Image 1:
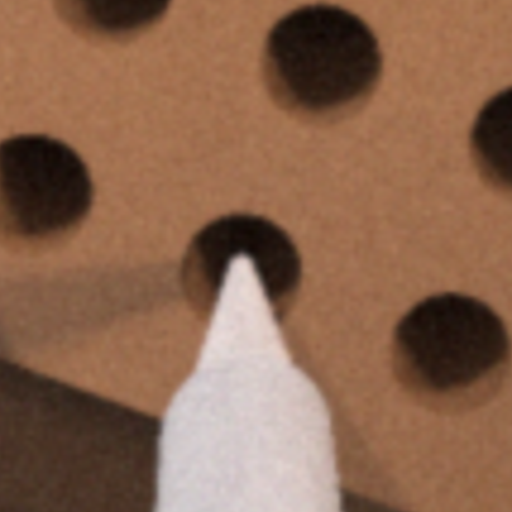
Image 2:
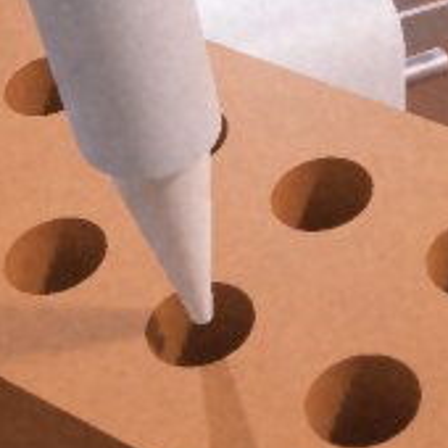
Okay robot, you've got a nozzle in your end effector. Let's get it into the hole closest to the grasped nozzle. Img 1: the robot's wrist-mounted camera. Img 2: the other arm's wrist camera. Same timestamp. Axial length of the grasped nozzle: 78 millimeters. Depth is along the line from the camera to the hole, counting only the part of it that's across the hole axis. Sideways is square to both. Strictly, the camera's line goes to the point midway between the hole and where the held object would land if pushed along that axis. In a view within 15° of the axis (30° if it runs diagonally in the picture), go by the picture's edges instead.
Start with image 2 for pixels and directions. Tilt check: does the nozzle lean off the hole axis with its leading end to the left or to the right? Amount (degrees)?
5° left
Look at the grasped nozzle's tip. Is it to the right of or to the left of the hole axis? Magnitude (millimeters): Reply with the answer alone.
0 mm
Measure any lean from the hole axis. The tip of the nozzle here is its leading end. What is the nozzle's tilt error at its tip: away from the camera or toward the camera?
The tip is off by 4° away from the camera.
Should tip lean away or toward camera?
toward
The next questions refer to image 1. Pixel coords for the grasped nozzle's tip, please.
x=241, y=267
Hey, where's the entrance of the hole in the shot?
x=241, y=274
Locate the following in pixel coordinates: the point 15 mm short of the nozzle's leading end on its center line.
x=244, y=370
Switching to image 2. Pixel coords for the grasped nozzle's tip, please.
x=201, y=316
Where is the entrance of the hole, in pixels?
x=200, y=323
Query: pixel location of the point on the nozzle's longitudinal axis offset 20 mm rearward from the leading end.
x=157, y=156
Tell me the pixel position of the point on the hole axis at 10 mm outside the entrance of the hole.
x=167, y=246
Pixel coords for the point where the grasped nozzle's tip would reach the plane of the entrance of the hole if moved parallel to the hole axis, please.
x=202, y=318
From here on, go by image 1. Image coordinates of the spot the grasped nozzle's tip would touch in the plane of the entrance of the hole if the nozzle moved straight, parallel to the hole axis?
x=241, y=266
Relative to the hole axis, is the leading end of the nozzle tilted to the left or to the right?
left
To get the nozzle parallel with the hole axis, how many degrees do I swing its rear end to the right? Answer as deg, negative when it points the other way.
-6
